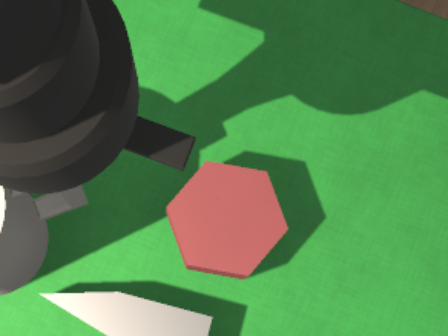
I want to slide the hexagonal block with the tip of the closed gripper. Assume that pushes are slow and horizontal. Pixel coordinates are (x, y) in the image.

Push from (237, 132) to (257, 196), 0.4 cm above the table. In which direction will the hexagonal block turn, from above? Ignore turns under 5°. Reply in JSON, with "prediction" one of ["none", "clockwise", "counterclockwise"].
{"prediction": "clockwise"}
